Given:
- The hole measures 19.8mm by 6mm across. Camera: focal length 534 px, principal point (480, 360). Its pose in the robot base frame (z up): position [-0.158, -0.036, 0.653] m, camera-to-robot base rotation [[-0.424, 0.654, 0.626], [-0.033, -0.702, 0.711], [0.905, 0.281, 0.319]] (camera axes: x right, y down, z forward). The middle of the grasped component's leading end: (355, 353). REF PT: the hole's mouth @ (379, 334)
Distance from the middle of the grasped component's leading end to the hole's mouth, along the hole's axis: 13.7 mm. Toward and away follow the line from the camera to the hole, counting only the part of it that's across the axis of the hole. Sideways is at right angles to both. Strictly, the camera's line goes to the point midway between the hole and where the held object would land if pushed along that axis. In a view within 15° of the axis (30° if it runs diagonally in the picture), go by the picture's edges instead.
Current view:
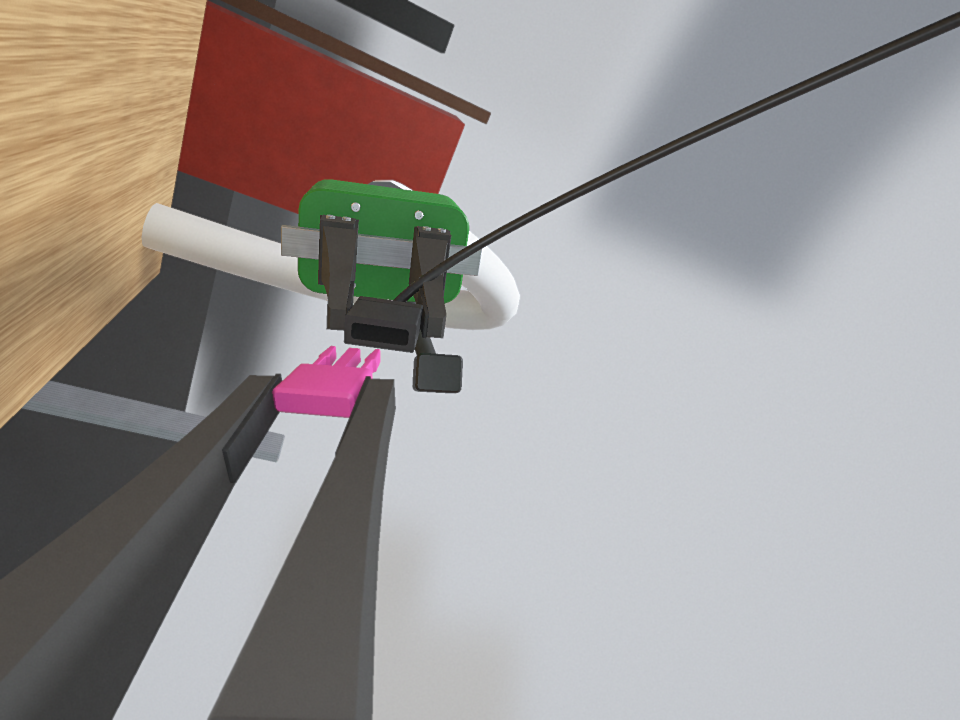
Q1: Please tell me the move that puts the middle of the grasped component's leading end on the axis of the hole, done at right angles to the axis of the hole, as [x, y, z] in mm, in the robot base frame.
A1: [-3.8, 0.5, 4.5]
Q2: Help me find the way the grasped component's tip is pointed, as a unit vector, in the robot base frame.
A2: [0.27, 0.92, 0.28]
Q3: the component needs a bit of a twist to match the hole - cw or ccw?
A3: cw
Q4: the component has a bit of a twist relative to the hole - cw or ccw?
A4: ccw
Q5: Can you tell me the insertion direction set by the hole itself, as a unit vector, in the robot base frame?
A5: [0.32, 0.93, 0.18]
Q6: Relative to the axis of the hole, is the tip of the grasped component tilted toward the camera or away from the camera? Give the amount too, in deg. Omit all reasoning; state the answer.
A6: 3.2° toward
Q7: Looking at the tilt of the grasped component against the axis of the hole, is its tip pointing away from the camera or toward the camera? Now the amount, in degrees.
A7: 3.2° toward
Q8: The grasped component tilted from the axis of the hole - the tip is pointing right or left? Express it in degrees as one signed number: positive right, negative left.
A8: 5.6
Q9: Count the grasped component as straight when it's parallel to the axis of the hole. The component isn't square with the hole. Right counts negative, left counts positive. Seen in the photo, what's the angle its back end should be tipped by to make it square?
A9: -5.6°
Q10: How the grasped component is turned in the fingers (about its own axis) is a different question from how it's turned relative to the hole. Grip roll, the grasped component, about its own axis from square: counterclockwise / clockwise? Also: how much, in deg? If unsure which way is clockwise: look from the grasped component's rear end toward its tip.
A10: 0.2° clockwise
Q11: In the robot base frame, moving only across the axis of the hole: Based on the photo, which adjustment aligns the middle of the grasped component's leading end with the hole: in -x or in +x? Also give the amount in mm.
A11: 3.8 mm -x
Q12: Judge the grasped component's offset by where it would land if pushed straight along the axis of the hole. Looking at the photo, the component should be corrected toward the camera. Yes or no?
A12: Yes
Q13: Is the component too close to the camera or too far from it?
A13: Too far
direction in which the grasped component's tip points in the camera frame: [0.11, -0.39, 0.91]
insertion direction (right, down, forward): [0.00, -0.39, 0.92]
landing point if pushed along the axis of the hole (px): (363, 338)
